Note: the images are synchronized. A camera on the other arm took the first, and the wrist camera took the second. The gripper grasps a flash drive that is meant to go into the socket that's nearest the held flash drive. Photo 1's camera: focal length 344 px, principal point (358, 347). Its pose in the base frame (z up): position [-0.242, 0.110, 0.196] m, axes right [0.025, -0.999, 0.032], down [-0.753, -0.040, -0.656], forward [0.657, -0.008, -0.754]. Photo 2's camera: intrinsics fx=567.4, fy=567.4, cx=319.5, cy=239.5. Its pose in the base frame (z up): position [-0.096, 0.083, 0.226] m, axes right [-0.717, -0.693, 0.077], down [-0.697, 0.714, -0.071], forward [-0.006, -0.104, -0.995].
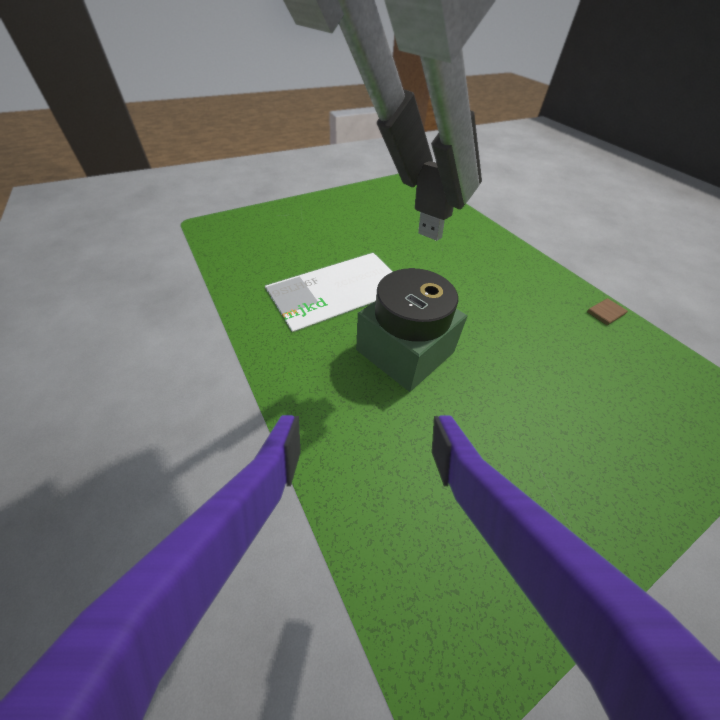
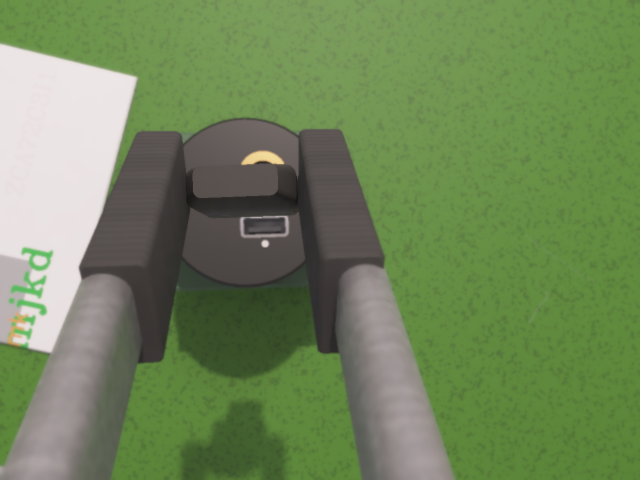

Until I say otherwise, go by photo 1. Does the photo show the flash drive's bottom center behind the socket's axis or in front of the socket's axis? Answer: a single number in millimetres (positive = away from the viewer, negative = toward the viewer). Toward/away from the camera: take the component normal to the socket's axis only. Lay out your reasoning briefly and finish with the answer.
Bottom at (429, 235), socket at (416, 301)
Gap along the axis ≈ 44.0 mm
Pushed straight in, it lands at (416, 301)
Its miss has a component of 0.1 px away from the viewer
Scale that way ≈ 1.08 px/mm
Offset = 0.1 / 1.08 = 0.1 mm
Answer: 0.1

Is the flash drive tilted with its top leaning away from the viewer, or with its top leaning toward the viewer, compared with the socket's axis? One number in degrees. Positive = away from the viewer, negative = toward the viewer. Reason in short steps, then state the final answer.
If it were straight, the flash drive would be seen about 60° from end-on
It's seen about 63° from end-on
Its top leans 63 - 60 = 3° away from the viewer, so its bottom points toward the viewer
Answer: 3

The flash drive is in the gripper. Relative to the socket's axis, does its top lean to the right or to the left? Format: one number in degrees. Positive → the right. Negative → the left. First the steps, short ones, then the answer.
Bottom at (429, 235)
30 mm back along its center line: (437, 173)
If it were straight, that would be at (442, 174)
The difference has a component of 5.1 px to the left
At about 2.26 px/mm, that's 5.1 / 2.26 = 2.3 mm
Its top leans asin(2.3 / 30) = 4° that way, so its bottom points to the right
Answer: -4
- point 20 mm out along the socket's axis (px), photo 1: (422, 274)
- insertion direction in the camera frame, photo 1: [-0.03, 0.66, 0.75]
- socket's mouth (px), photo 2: (264, 226)
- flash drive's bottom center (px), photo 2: (259, 206)
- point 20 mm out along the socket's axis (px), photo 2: (263, 218)
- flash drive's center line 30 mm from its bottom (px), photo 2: (238, 183)
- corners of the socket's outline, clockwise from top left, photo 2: (243, 218), (285, 217), (286, 233), (243, 235)
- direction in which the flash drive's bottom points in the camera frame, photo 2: [0.01, 0.07, 1.00]
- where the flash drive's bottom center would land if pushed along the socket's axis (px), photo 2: (264, 225)

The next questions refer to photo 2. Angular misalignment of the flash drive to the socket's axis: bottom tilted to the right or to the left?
right

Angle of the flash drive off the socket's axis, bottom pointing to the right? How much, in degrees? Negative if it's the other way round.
5
